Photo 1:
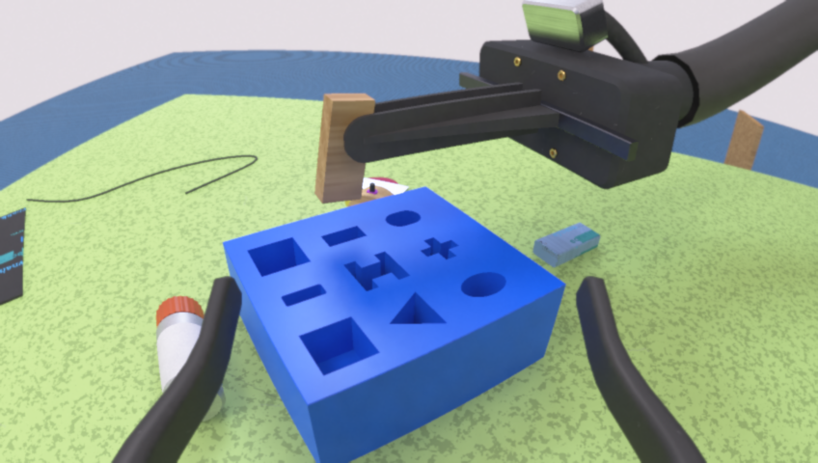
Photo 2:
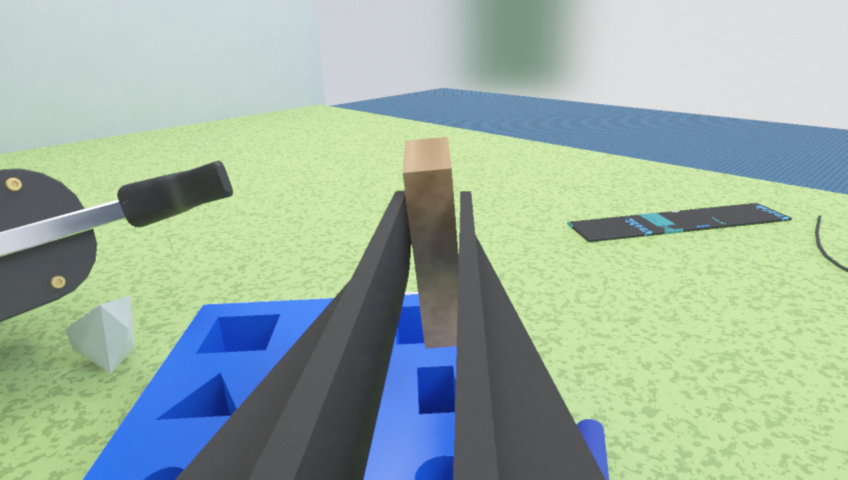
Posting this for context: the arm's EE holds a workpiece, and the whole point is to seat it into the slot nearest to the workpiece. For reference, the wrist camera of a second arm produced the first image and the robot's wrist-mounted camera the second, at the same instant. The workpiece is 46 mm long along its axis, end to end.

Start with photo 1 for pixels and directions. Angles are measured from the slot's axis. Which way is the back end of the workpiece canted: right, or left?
It's canted right.
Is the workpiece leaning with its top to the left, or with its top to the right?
Top to the right
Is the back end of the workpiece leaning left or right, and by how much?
Right, 8°
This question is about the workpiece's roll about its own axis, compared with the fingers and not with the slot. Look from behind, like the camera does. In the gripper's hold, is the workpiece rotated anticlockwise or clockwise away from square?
It's rotated anticlockwise by 4 degrees.
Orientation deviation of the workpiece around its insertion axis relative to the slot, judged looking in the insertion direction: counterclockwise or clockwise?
clockwise
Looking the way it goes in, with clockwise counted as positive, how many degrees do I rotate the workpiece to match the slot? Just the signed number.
-3
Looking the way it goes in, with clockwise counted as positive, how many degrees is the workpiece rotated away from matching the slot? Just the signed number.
+3
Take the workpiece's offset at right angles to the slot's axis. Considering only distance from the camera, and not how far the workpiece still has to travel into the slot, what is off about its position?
It is too far from the camera
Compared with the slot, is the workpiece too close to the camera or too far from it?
Too far
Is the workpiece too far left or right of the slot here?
left
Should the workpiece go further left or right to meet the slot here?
right
